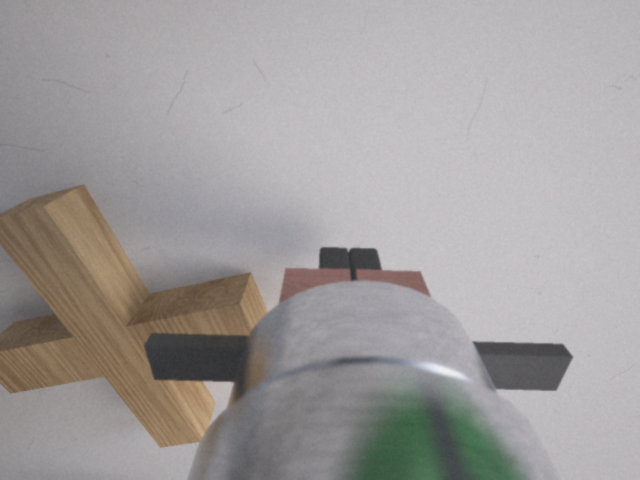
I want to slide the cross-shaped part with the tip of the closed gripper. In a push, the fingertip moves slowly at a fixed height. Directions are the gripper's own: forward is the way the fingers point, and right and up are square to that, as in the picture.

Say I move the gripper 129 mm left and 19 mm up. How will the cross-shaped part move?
It slides, and turns counterclockwise by about 20° (seen from above).

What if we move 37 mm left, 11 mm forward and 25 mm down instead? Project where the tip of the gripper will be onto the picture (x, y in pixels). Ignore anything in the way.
[266, 299]

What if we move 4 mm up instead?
[347, 262]

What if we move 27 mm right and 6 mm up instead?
[415, 259]

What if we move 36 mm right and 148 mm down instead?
[393, 474]
